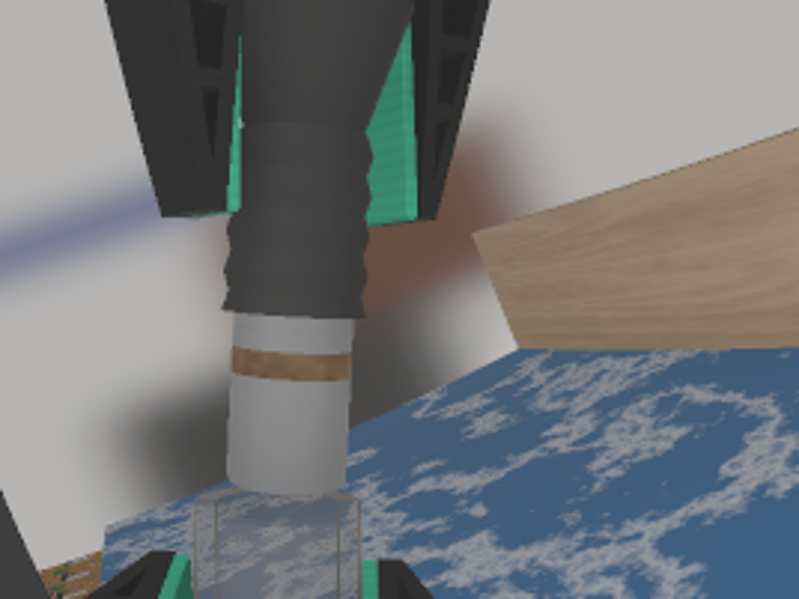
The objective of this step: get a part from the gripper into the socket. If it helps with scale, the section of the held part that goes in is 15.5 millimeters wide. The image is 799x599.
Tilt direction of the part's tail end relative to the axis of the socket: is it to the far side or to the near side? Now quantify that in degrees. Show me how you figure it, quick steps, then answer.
If it were straight, the part would be seen about 77° from end-on
It's seen about 76° from end-on
Its tail end leans 77 - 76 = 1° to the near side, so its tip points to the far side
Answer: 1° to the near side
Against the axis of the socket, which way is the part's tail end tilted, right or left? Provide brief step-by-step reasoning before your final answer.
Tip at x=286, y=481
50 mm back along its center line: x=305, y=107
If it were straight, that would be at x=288, y=107
The difference has a component of 16.9 px right
At about 7.45 px/mm, that's 16.9 / 7.45 = 2.3 mm
Its tail end leans asin(2.3 / 50) = 3° that way, so its tip points left
Answer: Right
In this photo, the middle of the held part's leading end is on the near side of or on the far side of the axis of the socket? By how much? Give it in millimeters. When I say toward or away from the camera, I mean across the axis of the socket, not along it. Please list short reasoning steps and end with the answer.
Tip at x=286, y=481, socket at x=276, y=504
Gap along the axis ≈ 2.6 mm
Pushed straight in, it lands at x=286, y=500
Its miss has a component of 4.2 px to the far side
Scale that way ≈ 1.88 px/mm
Offset = 4.2 / 1.88 = 2.2 mm
Answer: 2.2 mm to the far side
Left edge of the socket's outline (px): x=214, y=503
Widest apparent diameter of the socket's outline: 125 px
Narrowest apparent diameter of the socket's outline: 31 px
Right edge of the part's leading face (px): x=342, y=483
